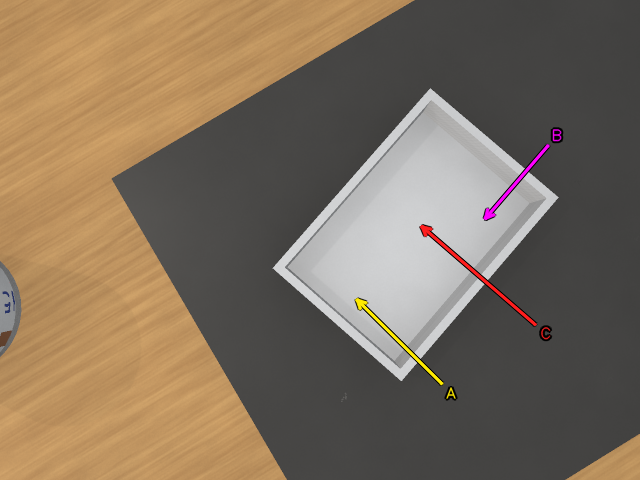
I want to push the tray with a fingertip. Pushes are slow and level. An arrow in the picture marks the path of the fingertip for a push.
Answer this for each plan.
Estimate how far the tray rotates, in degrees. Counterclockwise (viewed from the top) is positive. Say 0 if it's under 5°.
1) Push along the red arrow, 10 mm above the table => 16
